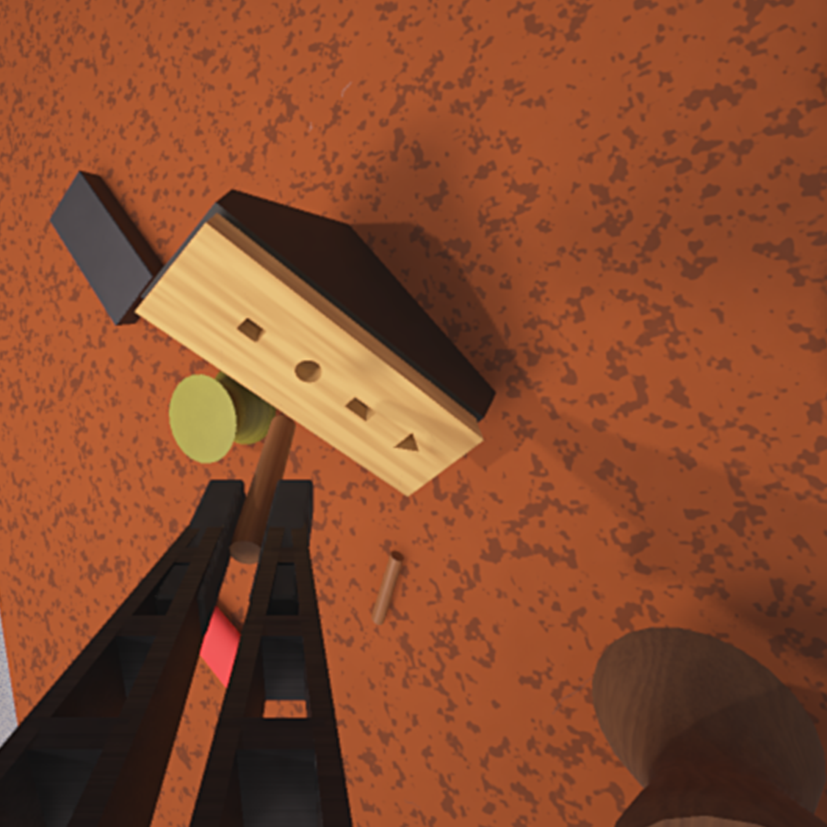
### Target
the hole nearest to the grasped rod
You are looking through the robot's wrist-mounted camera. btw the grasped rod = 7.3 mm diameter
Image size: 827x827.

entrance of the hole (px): (308, 371)
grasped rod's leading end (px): (283, 425)
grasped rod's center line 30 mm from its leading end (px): (255, 519)
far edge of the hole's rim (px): (306, 382)
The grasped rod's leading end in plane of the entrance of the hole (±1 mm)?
no
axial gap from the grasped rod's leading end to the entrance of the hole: 26 mm
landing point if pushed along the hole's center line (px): (294, 371)
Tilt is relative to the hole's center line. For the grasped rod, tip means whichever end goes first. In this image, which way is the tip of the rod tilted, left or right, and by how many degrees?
Right, 3 degrees
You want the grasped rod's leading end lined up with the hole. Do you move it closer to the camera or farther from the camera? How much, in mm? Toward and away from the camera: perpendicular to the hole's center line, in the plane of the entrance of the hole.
closer, 1 mm
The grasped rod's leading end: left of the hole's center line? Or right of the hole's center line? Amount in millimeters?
left, 5 mm
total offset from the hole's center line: 5 mm
